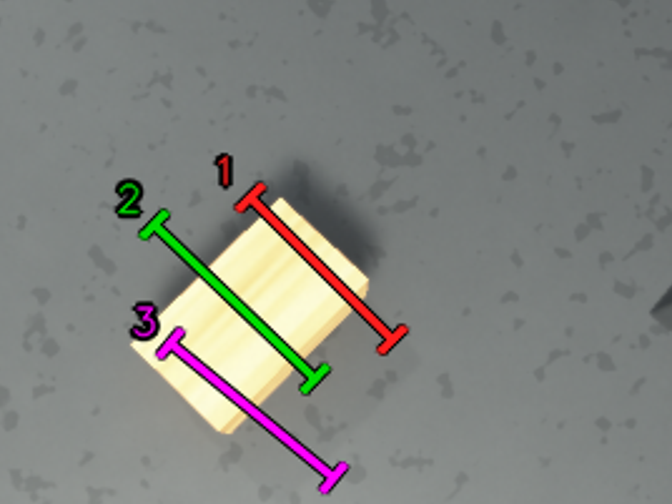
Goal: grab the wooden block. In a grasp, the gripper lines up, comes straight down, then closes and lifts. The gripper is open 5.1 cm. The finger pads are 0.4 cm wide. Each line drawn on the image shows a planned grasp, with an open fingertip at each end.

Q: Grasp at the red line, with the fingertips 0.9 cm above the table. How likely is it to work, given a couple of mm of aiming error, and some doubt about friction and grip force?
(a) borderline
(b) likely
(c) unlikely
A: b
